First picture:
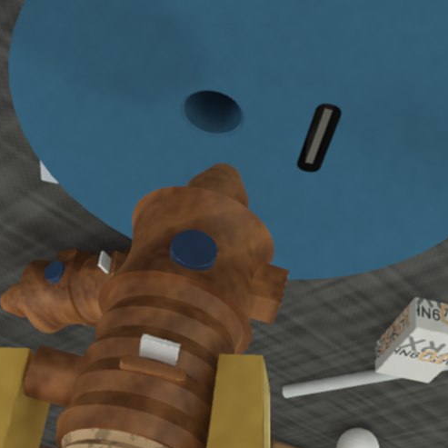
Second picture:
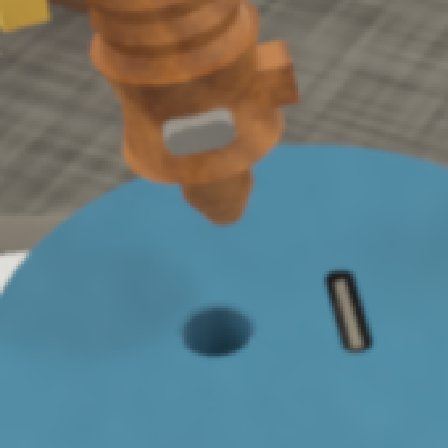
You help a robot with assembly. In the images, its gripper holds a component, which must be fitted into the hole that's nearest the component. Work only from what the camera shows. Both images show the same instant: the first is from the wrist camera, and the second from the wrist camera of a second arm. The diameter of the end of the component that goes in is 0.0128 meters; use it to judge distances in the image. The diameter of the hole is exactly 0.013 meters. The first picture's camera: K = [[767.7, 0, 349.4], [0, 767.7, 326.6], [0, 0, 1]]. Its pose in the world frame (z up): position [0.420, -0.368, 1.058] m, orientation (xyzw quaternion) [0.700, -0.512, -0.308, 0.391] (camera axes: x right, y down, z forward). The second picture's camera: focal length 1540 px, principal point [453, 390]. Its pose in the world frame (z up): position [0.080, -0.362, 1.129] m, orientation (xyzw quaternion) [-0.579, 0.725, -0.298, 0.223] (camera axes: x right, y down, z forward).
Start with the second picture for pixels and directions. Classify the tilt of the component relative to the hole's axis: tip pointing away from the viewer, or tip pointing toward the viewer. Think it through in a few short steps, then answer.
Tip at [226, 214]
30 mm back along its center line: [185, 72]
If it were straight, that would be at [210, 73]
The difference has a component of 4.0 px away from the viewer
At about 3.52 px/mm, that's 4.0 / 3.52 = 1.1 mm
Its back end leans asin(1.1 / 30) = 2° that way, so its tip points toward the viewer
Answer: Toward
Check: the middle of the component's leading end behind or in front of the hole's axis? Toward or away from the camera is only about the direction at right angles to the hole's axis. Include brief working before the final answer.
The second picture: tip at [226, 214], hole at [217, 329]
The first picture: tip at [225, 174], hole at [212, 115]
Let g be the gap along the axis, d the offset away from the second picture's camera, and s the offset to the right in the second picture
s ≈ 4.0 mm
In the second picture it looks 20.2 mm out along the axis: 0.72 g + 0.69 d - 0.01 s = 20.2
In the first picture it looks 11.2 mm out along the axis: 0.71 g - 0.7 d + 0.05 s = 11.2
Solving: g = 21.9 mm, d = 6.5 mm
Answer: Behind
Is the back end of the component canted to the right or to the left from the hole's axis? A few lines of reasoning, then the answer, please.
Tip at [226, 214]
30 mm back along its center line: [185, 72]
If it were straight, that would be at [210, 73]
The difference has a component of 24.8 px to the left
At about 6.14 px/mm, that's 24.8 / 6.14 = 4.0 mm
Its back end leans asin(4.0 / 30) = 8° that way, so its tip points to the right
Answer: Left
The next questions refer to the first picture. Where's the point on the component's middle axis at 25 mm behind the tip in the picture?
[193, 267]
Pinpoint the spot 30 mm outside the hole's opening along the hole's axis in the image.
[194, 220]
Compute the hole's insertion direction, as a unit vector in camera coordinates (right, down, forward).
[0.03, -0.86, 0.50]
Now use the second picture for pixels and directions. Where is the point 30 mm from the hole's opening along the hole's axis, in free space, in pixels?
[201, 203]
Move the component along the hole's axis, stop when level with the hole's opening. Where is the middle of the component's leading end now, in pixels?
[236, 303]
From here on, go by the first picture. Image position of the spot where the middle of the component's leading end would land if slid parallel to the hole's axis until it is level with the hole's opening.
[236, 99]
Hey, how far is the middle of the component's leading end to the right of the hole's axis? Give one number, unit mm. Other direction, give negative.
4.6
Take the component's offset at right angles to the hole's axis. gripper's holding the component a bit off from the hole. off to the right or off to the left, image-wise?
to the right
